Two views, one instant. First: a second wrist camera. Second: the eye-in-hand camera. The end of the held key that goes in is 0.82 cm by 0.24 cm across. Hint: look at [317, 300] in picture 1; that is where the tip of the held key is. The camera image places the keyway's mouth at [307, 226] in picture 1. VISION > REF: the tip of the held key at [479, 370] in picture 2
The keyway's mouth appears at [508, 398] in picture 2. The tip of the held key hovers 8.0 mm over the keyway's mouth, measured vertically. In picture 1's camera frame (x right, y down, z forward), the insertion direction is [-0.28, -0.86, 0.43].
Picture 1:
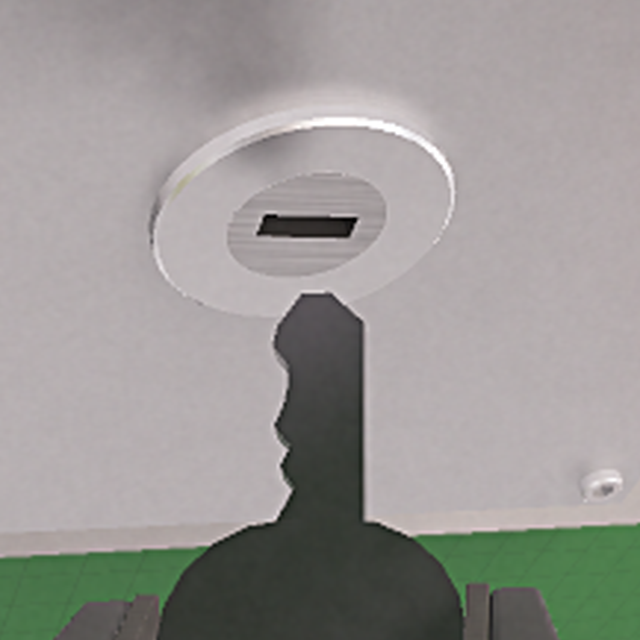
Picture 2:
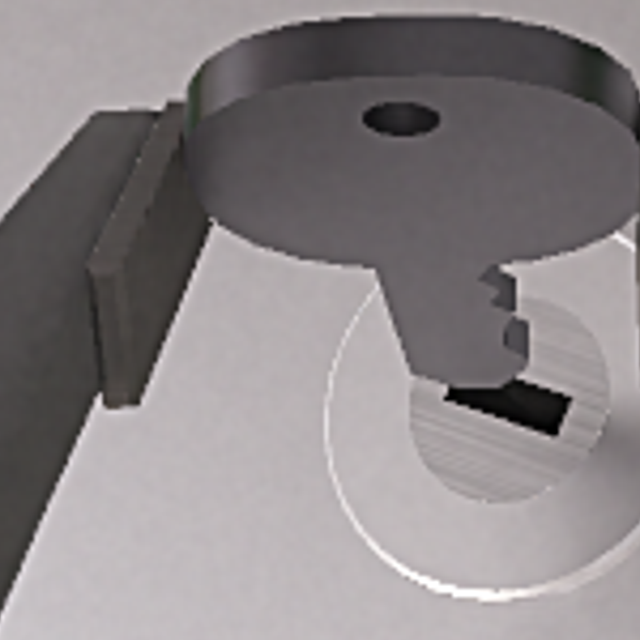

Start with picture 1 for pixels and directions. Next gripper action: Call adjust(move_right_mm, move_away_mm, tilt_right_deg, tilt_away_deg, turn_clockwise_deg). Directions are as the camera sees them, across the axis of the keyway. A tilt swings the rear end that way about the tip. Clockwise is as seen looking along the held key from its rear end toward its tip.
adjust(0.9, 0.4, 14, -4, 24)
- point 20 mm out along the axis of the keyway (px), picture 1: [362, 416]
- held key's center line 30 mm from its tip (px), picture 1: [313, 632]
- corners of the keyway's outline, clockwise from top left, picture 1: [264, 214], [358, 216], [348, 238], [255, 236]
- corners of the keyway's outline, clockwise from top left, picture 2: [460, 359], [573, 397], [556, 438], [444, 399]
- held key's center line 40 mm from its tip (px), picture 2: [403, 91]
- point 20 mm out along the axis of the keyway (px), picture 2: [397, 313]
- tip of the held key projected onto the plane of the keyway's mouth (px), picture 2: [521, 402]
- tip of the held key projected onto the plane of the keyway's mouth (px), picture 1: [296, 226]
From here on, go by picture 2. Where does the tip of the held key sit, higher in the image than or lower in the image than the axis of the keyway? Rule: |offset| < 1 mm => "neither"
neither
